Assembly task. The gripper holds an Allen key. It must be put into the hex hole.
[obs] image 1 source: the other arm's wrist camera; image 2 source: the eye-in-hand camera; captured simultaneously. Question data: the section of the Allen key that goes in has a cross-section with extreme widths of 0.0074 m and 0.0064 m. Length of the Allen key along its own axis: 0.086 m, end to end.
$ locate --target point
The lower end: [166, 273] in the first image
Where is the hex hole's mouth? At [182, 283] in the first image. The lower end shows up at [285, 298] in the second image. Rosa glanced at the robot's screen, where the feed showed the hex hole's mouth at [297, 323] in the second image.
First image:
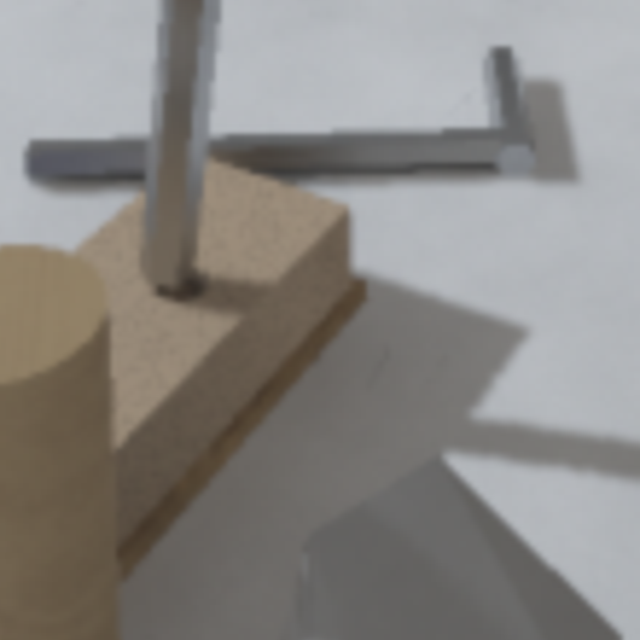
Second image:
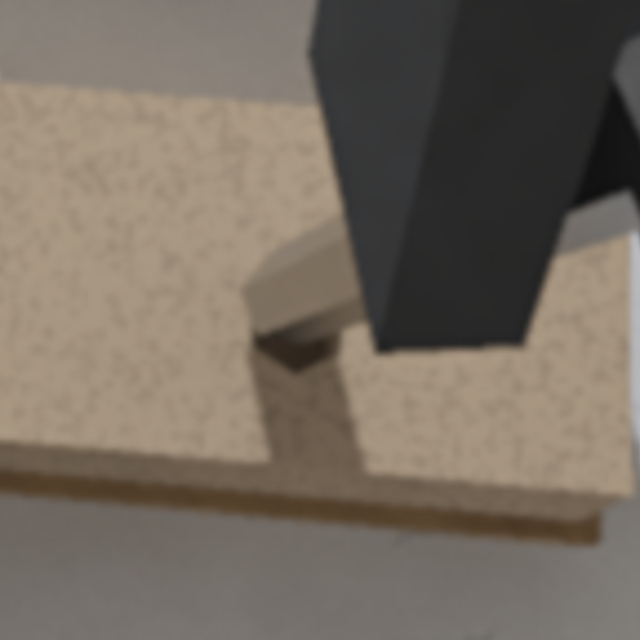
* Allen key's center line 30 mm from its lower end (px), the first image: [183, 86]
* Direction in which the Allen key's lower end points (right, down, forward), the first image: [-0.18, 0.87, 0.46]
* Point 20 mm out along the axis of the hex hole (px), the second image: [338, 261]
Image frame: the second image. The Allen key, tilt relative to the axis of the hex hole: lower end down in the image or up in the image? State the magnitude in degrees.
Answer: Up, 8°
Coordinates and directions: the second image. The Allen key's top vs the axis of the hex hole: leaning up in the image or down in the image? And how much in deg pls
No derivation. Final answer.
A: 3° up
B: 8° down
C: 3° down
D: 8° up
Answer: B
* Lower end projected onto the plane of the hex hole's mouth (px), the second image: [281, 305]
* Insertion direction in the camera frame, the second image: [0.03, 0.30, 0.95]
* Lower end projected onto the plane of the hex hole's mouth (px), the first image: [168, 286]
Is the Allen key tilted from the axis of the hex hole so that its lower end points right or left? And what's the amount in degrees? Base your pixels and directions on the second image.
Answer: Left, 4°
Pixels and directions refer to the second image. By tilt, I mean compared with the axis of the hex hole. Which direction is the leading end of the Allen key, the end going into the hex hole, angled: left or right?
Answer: left
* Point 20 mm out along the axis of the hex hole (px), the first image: [170, 163]
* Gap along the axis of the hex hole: 2.3 mm
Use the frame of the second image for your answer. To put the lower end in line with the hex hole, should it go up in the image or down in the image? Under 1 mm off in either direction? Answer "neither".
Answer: Down
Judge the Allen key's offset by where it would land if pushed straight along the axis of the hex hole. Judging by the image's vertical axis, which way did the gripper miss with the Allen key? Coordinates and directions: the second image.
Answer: Up
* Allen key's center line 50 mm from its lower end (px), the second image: [472, 215]
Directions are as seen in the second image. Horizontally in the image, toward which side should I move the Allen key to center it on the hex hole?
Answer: The right.
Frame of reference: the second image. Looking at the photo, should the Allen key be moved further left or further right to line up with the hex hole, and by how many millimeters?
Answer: Further right, 1.2 mm
